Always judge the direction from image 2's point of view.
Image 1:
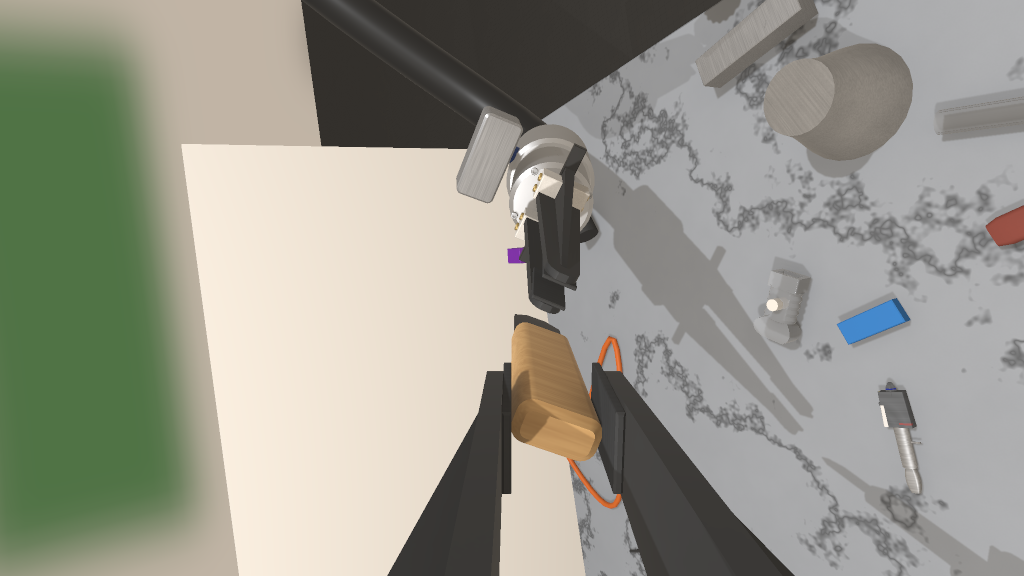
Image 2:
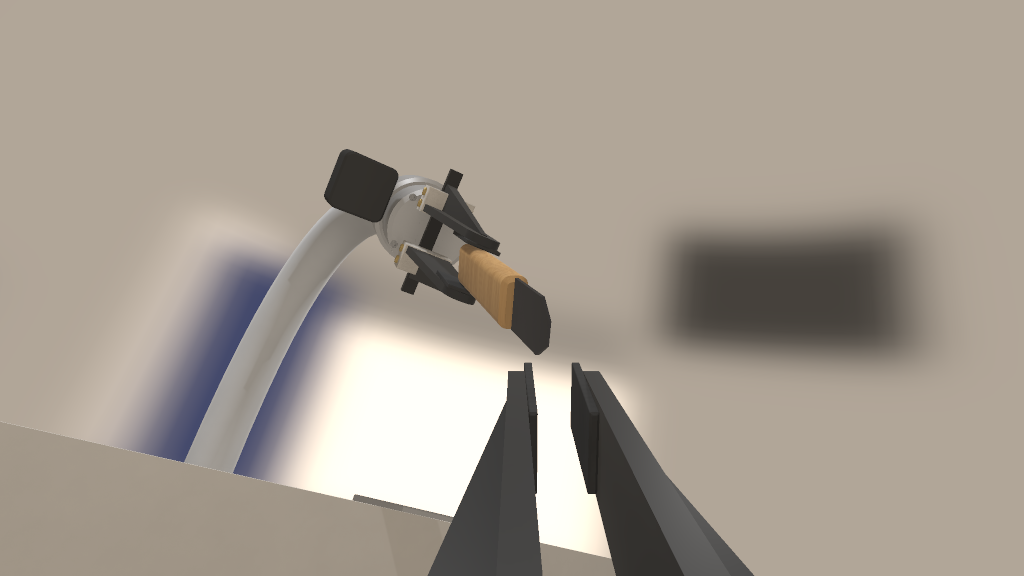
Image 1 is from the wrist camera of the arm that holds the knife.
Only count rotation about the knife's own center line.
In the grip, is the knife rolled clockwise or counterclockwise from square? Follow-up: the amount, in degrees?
20° counterclockwise
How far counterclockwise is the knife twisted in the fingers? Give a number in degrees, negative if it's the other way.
20
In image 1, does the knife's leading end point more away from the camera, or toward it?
Away
